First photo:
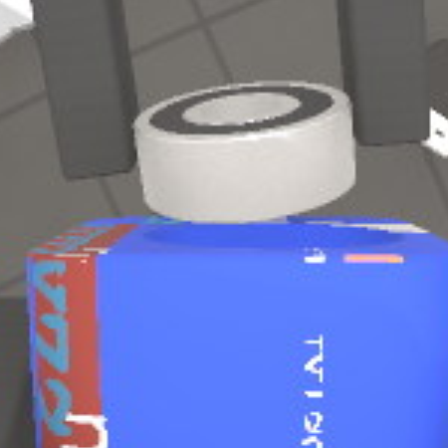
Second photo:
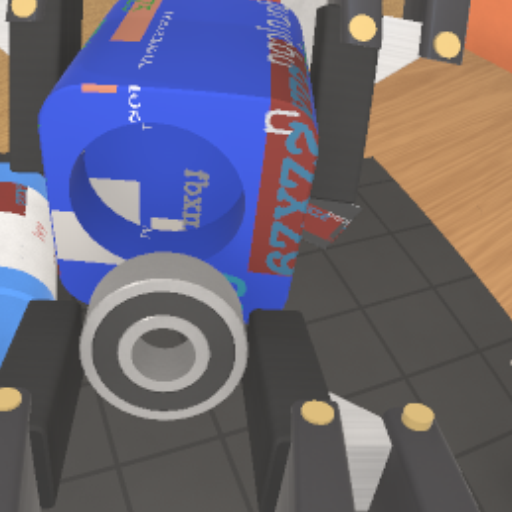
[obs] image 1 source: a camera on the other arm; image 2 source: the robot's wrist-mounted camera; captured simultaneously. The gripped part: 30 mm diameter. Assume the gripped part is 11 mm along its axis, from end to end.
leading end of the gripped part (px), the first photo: (249, 182)
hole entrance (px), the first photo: (273, 234)
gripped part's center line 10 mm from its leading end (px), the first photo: (242, 115)
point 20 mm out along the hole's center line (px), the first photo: (273, 59)
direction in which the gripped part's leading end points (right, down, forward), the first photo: [0.12, 0.87, 0.49]
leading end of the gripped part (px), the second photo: (164, 323)
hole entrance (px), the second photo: (155, 201)
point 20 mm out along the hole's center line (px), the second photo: (134, 281)
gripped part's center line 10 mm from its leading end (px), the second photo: (163, 352)
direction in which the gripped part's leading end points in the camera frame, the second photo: [0.02, -0.54, 0.84]
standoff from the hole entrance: 0.50 cm
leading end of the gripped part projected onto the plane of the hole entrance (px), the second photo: (168, 305)
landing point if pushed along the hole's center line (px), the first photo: (250, 217)

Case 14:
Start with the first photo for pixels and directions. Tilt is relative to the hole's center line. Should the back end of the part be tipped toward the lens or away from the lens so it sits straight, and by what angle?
Away from the lens, 17°

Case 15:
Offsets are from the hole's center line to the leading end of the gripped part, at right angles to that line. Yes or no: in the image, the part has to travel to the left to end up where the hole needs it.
No

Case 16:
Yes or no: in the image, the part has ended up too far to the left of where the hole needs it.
Yes

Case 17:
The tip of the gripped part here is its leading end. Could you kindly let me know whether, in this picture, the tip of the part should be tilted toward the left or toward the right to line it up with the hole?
The tip should be tilted toward the left.

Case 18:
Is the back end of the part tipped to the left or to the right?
left

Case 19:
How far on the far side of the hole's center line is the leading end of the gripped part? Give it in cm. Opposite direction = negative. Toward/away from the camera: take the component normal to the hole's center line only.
2.49

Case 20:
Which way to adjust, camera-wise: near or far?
Near.

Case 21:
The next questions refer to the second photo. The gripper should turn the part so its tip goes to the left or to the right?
So the tip goes to the right.

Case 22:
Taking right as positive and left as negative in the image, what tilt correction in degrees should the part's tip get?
4°
